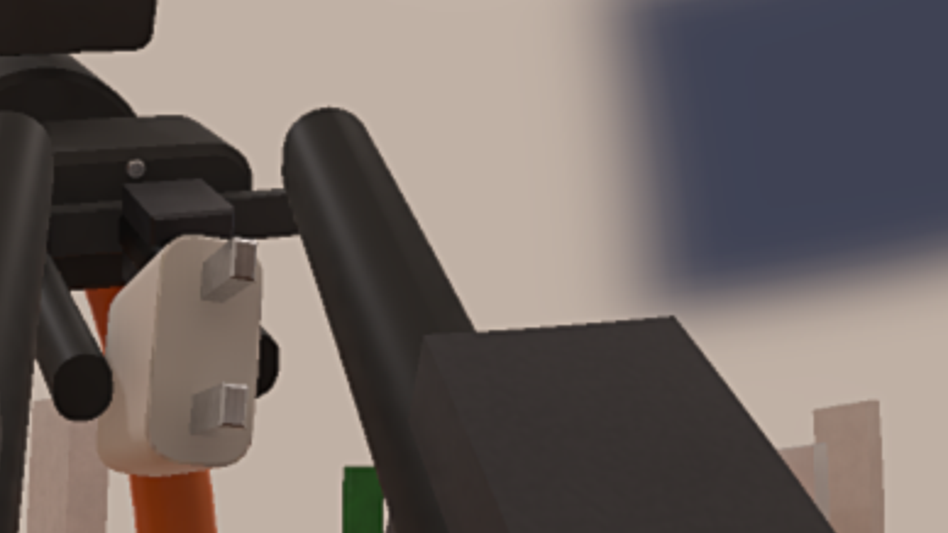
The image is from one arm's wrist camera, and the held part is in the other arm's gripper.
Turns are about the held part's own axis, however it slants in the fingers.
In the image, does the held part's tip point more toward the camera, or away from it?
toward

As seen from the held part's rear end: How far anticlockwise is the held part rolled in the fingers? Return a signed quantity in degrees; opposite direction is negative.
14

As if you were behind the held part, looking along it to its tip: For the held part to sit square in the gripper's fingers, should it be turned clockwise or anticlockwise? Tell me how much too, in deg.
14 deg clockwise

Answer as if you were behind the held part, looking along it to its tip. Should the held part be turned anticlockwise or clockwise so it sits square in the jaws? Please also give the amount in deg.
14 deg clockwise
